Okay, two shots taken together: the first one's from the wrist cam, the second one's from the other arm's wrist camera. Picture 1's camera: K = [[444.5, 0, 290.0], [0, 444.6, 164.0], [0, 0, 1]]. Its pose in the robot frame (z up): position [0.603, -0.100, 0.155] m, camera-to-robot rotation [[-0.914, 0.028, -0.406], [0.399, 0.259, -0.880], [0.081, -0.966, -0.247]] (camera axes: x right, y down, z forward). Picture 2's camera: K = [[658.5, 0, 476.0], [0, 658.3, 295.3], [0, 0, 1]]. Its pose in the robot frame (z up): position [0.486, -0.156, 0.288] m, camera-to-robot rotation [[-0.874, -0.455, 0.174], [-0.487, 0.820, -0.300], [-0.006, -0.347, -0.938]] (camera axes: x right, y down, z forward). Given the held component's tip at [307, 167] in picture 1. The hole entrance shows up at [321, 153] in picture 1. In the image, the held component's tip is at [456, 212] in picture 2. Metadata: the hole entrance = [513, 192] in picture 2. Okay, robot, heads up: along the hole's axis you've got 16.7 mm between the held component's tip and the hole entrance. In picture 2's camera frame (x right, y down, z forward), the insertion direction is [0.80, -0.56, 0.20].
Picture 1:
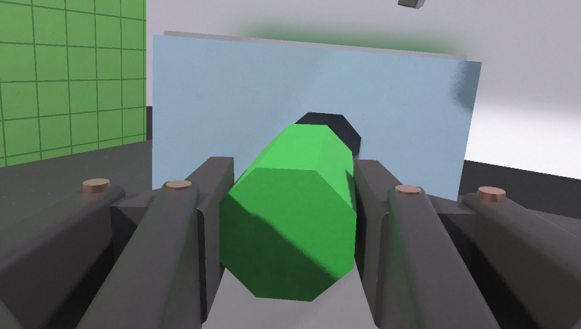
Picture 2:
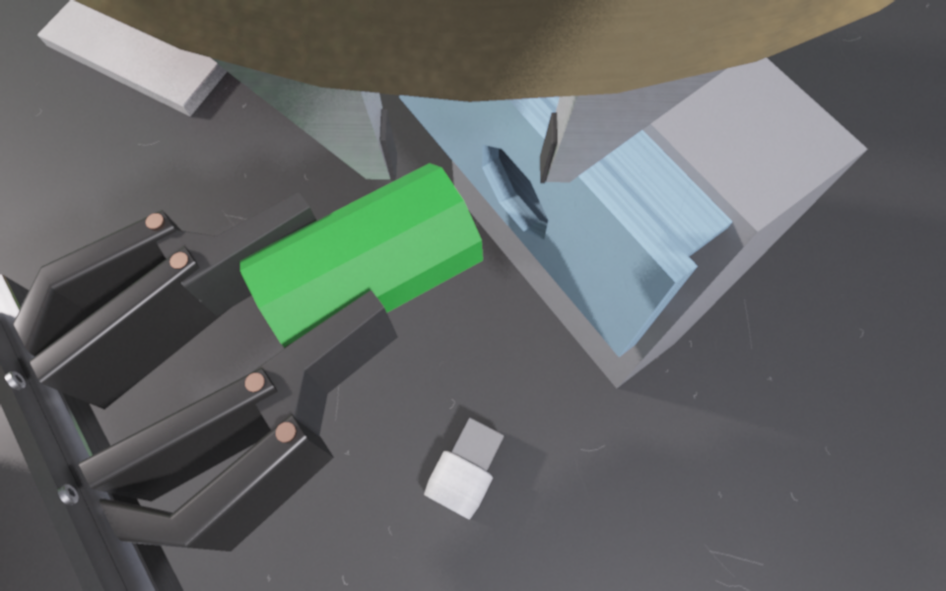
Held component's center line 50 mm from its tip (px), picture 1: [289, 220]
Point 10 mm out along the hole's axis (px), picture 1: [322, 159]
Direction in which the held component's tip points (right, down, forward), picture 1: [0.12, -0.24, 0.96]
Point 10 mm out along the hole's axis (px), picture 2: [486, 211]
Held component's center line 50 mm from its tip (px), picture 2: [300, 294]
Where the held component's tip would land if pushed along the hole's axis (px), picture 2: [501, 181]
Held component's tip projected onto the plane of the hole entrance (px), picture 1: [306, 156]

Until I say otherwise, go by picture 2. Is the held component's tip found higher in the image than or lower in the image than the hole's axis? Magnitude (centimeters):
Higher, 0.45 cm

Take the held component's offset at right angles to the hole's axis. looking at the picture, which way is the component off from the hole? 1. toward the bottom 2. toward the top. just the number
2

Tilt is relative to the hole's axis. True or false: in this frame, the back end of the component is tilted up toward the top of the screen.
True

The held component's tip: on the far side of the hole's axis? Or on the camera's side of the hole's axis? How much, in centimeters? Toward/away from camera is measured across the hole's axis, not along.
Far side, 0.36 cm

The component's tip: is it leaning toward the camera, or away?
toward

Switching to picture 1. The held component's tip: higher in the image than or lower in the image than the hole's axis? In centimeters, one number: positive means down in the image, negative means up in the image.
0.11
